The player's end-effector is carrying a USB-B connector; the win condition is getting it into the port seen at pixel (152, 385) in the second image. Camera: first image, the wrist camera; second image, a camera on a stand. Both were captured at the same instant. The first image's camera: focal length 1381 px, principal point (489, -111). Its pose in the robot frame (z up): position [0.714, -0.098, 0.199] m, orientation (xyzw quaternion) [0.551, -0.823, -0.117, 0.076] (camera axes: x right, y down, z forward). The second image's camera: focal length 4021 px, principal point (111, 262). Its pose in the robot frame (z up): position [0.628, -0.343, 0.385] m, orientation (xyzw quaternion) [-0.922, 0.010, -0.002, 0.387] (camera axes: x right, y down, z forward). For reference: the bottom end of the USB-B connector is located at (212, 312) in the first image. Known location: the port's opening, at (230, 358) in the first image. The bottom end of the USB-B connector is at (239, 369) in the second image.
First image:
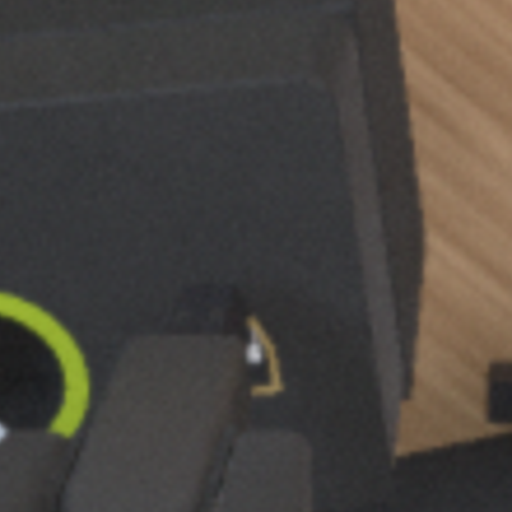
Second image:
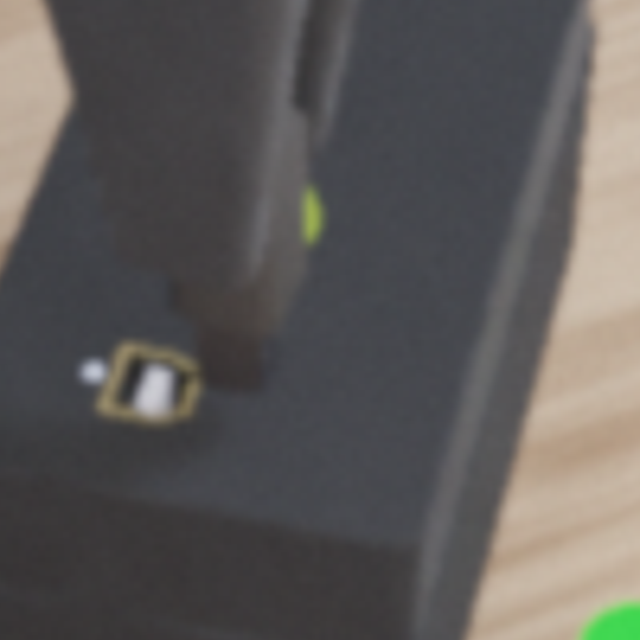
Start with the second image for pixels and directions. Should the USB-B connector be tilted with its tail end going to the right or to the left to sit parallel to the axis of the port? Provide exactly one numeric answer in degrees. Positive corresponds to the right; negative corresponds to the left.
+2
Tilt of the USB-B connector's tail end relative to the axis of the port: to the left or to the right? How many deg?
left, 2°
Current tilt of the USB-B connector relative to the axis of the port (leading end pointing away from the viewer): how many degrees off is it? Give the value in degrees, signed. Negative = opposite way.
0
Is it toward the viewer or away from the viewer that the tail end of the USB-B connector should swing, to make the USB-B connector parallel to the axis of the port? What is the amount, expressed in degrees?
0°
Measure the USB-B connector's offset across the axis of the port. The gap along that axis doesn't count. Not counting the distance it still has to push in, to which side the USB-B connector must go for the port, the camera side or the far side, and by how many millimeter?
To the far side, 3.1 mm.
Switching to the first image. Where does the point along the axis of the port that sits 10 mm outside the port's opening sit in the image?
(213, 415)
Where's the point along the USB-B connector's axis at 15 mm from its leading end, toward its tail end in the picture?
(183, 403)
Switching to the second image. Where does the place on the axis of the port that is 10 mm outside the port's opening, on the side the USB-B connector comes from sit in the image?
(153, 322)
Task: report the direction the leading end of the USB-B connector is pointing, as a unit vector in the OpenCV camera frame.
[0.03, 0.72, 0.70]
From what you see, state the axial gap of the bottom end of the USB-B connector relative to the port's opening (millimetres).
6.0 mm
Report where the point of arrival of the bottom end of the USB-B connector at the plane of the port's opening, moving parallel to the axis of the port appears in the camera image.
(238, 407)
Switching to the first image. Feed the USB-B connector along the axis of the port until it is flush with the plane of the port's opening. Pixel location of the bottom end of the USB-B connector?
(223, 281)
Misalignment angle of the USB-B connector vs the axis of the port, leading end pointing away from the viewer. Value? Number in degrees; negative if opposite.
-1
